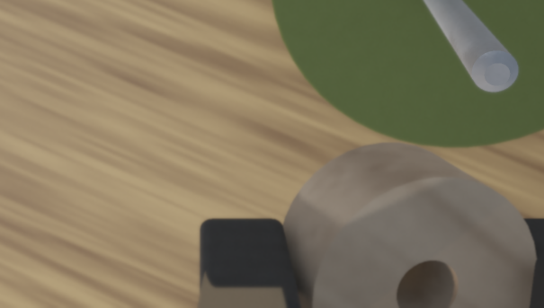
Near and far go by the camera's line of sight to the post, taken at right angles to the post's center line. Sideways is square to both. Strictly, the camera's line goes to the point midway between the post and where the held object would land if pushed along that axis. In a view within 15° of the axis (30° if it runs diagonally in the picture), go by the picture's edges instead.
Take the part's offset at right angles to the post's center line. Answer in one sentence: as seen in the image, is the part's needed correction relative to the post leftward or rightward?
Its needed correction is rightward.
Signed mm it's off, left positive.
21 mm
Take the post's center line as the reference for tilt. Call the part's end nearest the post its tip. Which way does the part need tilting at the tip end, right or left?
Right
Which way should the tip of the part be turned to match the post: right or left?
Right
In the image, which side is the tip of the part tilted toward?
Left
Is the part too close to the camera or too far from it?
Too far
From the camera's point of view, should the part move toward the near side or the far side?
Toward the near side.
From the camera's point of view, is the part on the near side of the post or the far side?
The far side.
